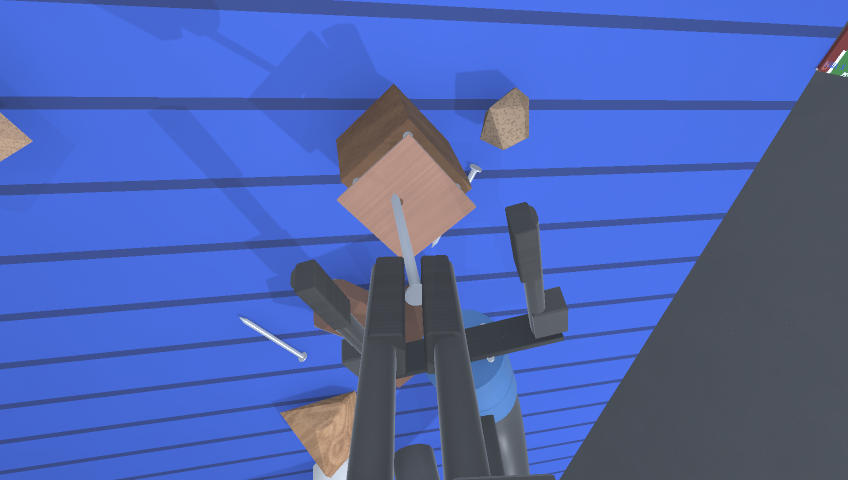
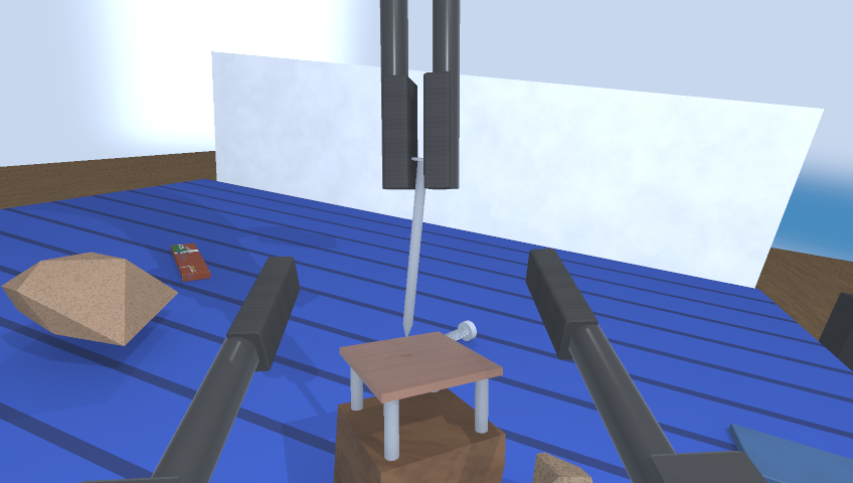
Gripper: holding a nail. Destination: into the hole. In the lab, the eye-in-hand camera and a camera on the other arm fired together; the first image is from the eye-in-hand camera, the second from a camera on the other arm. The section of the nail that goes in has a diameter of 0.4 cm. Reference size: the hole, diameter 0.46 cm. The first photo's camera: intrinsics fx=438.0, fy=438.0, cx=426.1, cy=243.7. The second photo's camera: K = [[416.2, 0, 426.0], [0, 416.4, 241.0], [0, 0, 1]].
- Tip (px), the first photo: (394, 193)
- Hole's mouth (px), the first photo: (398, 202)
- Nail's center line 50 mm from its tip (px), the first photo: (408, 255)
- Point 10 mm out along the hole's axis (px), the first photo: (398, 210)
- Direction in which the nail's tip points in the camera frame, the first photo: [-0.17, -0.56, 0.81]
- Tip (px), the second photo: (406, 337)
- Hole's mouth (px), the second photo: (405, 354)
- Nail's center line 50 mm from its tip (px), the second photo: (417, 218)
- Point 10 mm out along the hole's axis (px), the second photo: (405, 330)
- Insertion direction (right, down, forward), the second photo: [0.00, 1.00, 0.09]
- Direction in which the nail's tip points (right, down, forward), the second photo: [-0.10, 0.97, 0.21]
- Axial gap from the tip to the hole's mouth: 5 mm
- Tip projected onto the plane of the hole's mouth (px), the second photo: (406, 349)
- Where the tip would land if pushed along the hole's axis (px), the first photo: (394, 189)
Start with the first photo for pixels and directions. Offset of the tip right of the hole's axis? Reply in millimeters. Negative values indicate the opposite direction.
-2
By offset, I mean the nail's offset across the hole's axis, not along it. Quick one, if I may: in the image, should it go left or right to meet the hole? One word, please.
right
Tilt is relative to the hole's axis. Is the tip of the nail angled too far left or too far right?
Too far left
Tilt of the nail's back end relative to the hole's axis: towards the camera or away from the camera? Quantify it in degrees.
Away, 5°
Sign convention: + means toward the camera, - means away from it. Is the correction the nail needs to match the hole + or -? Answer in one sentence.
The correction is -.
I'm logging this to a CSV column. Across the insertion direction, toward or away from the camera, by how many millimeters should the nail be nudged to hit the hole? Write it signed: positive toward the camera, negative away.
-6
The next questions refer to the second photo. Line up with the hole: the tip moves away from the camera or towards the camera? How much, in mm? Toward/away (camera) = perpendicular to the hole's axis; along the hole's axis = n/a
Towards, 7 mm
